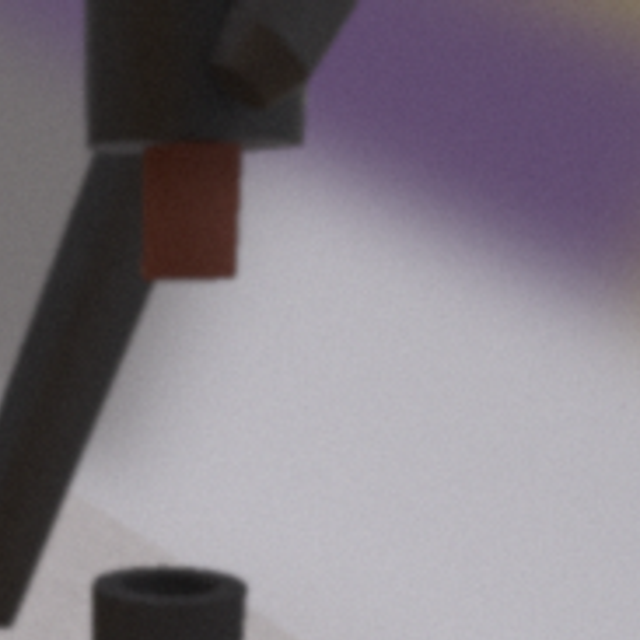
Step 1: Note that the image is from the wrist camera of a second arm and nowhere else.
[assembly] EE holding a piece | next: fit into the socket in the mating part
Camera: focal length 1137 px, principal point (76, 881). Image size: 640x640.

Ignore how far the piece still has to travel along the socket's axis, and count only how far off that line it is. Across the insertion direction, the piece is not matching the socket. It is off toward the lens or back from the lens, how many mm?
Back from the lens, 3.1 mm.
